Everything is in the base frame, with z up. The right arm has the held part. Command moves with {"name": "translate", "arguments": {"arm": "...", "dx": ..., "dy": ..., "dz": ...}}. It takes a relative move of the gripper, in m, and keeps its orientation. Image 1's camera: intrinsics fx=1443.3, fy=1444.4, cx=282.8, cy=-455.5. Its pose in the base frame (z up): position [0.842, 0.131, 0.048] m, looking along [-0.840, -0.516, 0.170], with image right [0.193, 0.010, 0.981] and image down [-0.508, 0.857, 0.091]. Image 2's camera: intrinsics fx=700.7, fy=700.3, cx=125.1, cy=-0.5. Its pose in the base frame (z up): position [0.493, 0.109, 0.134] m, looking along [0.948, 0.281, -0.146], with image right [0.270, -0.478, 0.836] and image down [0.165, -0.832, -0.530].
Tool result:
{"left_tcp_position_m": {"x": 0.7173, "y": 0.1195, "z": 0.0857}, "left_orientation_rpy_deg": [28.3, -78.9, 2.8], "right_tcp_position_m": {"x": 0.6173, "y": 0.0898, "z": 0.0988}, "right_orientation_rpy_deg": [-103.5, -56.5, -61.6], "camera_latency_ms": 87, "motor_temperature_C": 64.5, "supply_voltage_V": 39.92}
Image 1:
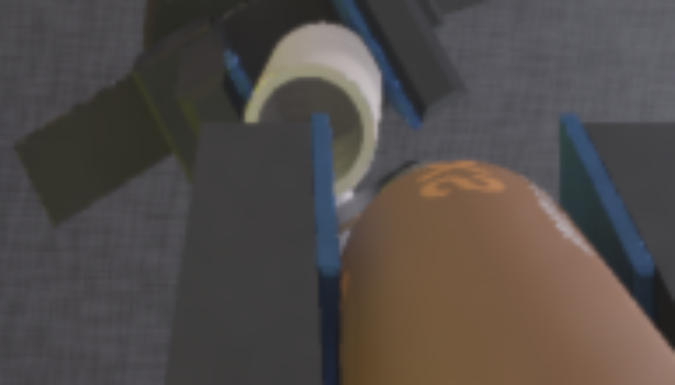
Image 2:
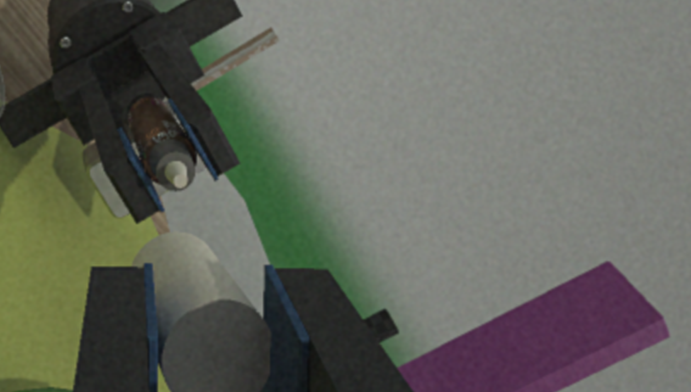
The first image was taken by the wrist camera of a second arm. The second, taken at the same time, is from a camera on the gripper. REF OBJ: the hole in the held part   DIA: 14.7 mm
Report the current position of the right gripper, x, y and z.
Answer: {"x": 0.6173, "y": 0.0898, "z": 0.0988}
